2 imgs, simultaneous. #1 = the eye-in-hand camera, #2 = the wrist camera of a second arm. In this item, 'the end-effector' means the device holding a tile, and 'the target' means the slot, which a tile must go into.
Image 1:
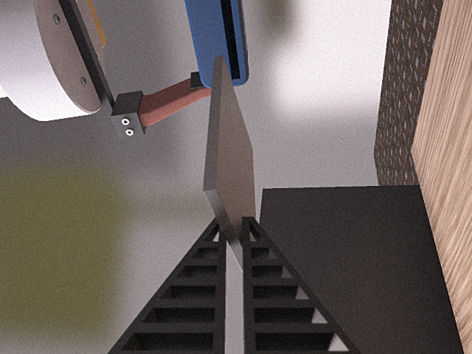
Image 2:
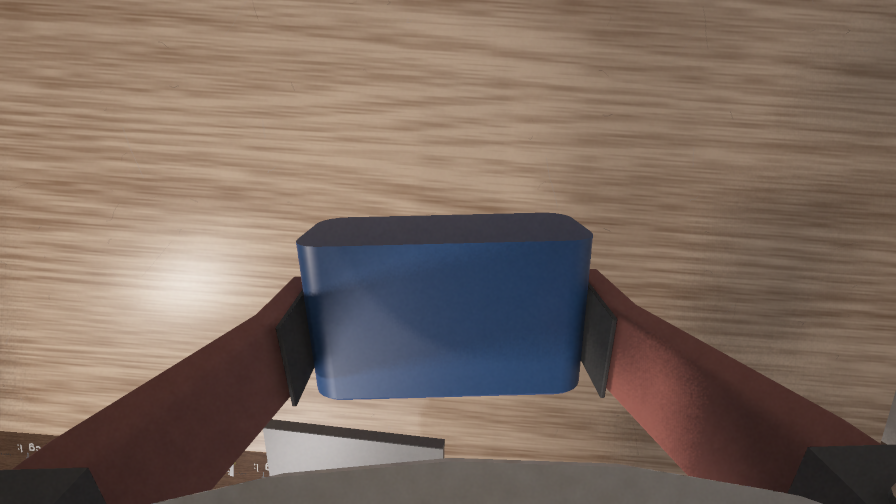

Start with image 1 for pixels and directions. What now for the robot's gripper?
Tilt the tile's rear end 2.5° closer to the camera, pivoting on its leading end. Twist it 8.2° clockwise, as seen from its rear end. Shift the tile 0.0036 m left and 0.0313 m closer to the camera. Then push it straight in.
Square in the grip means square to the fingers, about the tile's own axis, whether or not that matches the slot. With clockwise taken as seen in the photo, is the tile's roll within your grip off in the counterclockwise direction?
Yes
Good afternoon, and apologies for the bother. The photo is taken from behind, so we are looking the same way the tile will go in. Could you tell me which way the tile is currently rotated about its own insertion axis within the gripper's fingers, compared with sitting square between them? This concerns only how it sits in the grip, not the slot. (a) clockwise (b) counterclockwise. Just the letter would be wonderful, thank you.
b
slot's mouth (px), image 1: (229, 26)
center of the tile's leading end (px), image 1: (235, 106)
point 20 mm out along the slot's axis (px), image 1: (228, 42)
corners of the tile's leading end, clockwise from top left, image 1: (214, 56), (223, 54), (252, 147), (245, 149)
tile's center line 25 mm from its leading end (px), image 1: (235, 136)
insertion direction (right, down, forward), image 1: [0.00, -0.67, 0.74]
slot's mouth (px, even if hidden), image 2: (450, 355)
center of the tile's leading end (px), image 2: (352, 433)
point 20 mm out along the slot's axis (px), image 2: (451, 411)
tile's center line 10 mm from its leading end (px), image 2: (354, 458)
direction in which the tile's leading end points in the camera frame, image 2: [0.02, -0.95, -0.30]
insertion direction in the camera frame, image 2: [-0.02, -0.95, -0.31]
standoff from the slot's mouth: 0.0268 m
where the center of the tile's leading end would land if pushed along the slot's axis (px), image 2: (344, 360)
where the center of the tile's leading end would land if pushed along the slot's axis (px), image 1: (235, 82)
